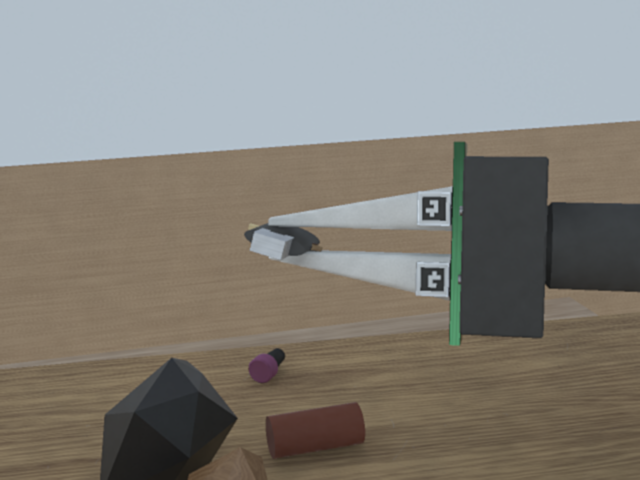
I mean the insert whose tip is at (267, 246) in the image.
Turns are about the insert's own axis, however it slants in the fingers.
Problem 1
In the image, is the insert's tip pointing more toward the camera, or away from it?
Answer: toward
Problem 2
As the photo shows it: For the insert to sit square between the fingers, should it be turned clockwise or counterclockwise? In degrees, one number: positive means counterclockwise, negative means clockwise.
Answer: +14.9
